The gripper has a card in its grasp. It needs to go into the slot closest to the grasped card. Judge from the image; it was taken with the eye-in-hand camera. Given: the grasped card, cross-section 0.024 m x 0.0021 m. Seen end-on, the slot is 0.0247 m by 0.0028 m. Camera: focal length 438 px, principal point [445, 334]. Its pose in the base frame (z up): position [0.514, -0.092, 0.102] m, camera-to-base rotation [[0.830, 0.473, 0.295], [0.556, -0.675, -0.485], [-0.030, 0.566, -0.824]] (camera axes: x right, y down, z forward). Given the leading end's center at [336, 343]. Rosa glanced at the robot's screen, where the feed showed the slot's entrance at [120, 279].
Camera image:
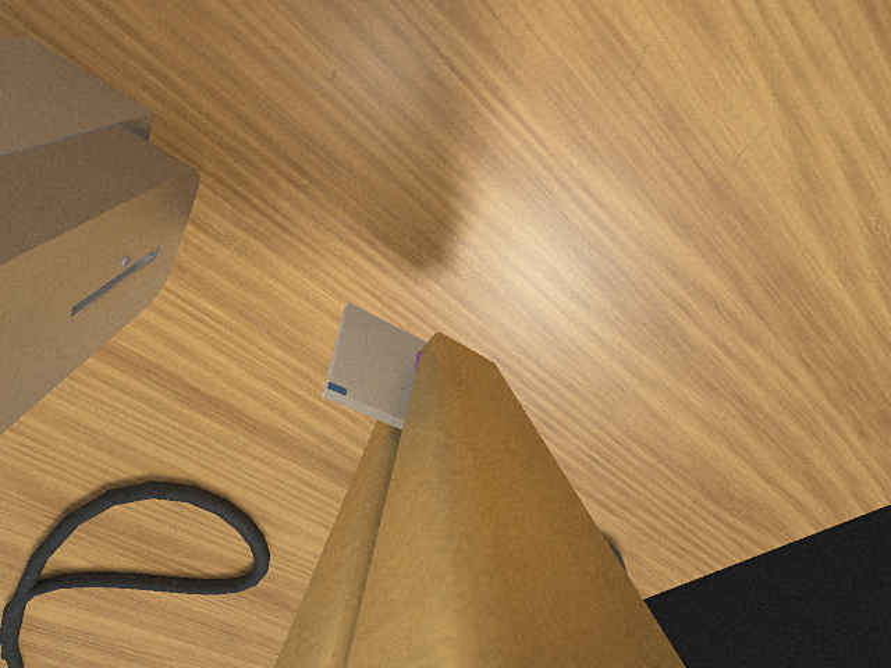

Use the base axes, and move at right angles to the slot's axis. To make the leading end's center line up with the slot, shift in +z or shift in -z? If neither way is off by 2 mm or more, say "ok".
-z
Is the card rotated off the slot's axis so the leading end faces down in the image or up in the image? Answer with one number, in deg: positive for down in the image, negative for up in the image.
2.5
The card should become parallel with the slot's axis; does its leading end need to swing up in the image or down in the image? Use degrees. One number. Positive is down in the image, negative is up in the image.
-2.5
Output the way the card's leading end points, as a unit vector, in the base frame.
[-1.00, 0.02, 0.09]
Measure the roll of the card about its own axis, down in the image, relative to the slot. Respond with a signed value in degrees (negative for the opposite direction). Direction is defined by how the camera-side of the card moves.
-0.2
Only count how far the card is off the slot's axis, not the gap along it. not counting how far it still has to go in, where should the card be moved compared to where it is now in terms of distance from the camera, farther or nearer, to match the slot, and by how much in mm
farther, 21.0 mm
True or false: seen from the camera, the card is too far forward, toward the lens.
True
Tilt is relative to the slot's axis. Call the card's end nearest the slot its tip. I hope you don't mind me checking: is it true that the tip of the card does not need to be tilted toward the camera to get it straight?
Yes
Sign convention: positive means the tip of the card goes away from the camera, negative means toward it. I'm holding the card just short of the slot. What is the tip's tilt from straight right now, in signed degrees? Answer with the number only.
-4.8
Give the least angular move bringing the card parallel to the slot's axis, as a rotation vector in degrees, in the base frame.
[0, -5, 1]
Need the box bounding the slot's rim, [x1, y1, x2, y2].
[71, 247, 159, 319]
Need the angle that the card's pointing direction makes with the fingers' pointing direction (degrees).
93.3°
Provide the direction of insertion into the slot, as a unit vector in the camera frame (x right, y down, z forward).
[-0.83, -0.47, -0.29]
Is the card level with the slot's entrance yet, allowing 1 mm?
No
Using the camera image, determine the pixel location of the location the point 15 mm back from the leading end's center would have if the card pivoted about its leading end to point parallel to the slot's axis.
[409, 381]
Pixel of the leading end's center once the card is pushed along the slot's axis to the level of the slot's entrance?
[96, 220]
